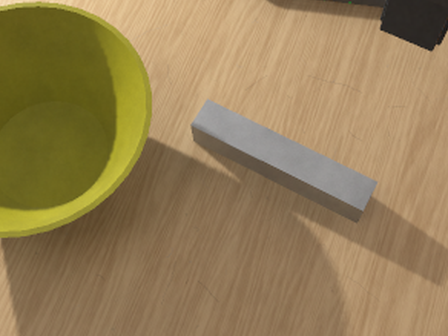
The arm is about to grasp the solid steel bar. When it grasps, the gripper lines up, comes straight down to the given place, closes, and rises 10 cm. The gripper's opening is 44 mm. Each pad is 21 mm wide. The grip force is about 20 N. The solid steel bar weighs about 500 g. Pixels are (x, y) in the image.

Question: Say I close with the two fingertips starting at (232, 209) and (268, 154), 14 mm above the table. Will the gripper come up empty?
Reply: Yes
